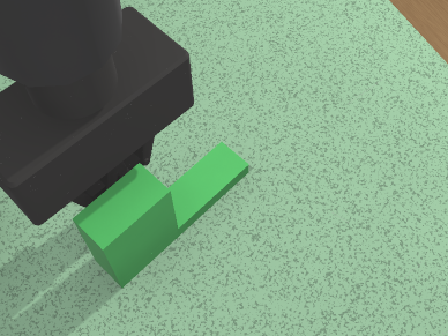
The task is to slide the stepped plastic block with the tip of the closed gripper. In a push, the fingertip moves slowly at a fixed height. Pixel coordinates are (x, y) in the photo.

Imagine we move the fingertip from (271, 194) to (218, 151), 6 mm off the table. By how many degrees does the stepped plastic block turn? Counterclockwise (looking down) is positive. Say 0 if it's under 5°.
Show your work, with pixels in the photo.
In the photo, it goes mostly left.
The center of mass is at (145, 219). Projected to the push's height, it's at (149, 233).
The push's line passes above the center of mass.
Pushing left, above the center of mass, turns it counterclockwise.
Answer: 23
